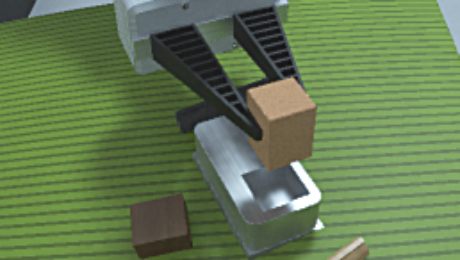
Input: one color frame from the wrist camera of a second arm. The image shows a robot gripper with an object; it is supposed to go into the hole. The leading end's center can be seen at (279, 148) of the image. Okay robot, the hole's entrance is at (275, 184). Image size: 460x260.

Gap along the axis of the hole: 31 mm
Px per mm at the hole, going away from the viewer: 1.3
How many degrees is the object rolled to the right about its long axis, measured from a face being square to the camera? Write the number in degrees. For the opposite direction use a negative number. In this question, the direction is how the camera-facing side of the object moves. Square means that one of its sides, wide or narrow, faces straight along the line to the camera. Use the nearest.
28
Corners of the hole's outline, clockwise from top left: (240, 174), (287, 158), (311, 194), (263, 212)
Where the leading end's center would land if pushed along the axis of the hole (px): (277, 185)
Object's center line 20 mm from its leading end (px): (280, 122)
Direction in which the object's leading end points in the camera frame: [-0.09, 0.62, 0.78]
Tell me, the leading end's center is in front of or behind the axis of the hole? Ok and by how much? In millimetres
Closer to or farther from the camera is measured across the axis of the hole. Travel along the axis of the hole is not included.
In front, 1 mm
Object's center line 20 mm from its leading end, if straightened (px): (280, 122)
